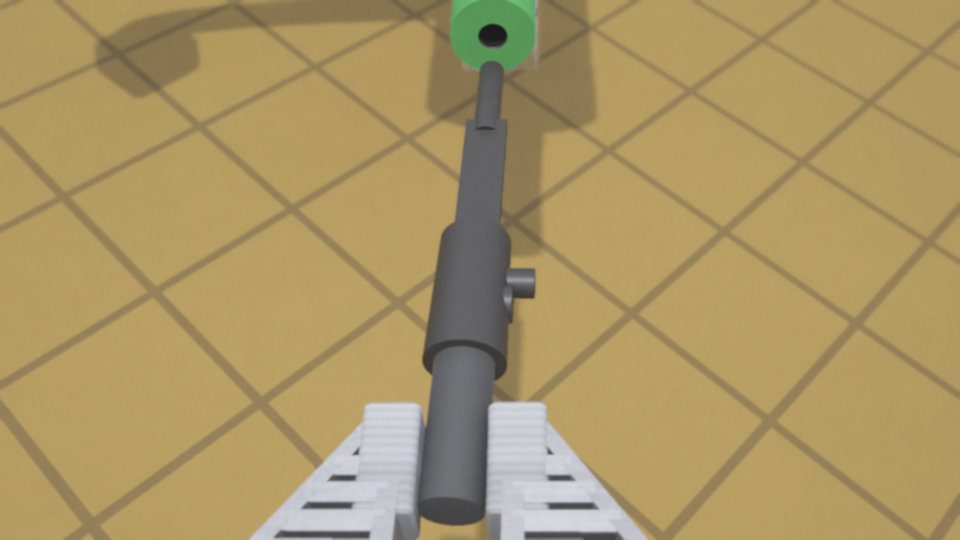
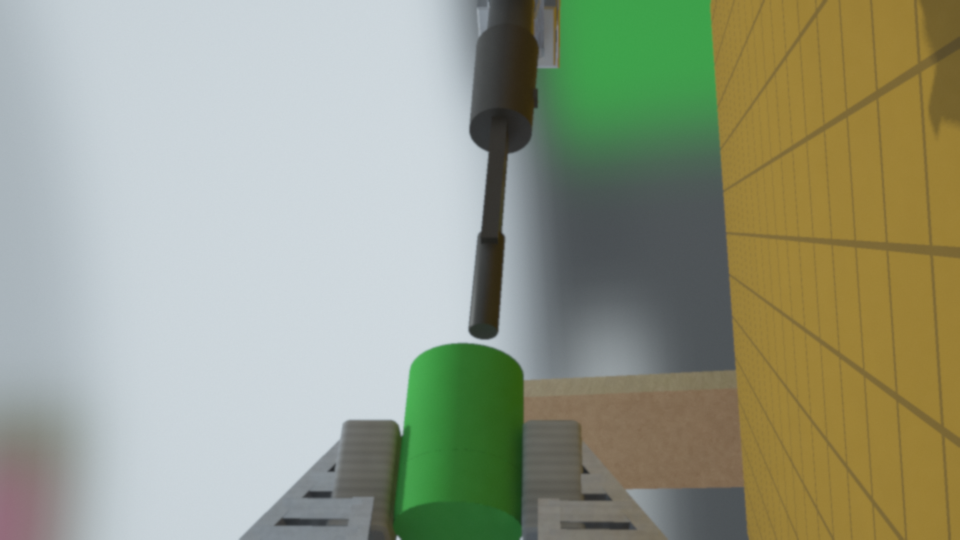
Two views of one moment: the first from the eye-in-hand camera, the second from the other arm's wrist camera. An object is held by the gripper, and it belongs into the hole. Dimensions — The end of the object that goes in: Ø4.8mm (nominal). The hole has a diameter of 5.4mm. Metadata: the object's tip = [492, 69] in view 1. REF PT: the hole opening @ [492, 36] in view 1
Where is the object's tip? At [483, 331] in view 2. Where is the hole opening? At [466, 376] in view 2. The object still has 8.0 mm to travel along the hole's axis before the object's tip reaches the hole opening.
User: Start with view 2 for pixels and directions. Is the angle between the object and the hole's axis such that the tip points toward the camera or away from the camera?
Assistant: Away
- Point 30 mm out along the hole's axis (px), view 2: [475, 227]
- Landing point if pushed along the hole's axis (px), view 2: [481, 375]
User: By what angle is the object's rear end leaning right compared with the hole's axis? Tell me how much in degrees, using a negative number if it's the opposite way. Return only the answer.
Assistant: +2
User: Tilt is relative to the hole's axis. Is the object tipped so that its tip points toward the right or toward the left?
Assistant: Its tip points toward the left.
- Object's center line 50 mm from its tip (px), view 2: [502, 110]
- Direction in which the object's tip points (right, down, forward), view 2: [-0.07, 0.79, -0.61]
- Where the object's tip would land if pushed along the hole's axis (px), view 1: [492, 45]
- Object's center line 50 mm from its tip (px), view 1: [473, 269]
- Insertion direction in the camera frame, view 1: [0.03, -0.75, 0.66]
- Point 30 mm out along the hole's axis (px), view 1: [489, 135]
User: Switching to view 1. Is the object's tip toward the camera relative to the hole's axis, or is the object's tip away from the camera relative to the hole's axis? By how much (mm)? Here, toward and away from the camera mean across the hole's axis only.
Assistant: Away, 2.2 mm
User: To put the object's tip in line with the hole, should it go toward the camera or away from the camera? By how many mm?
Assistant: Toward, 2.2 mm
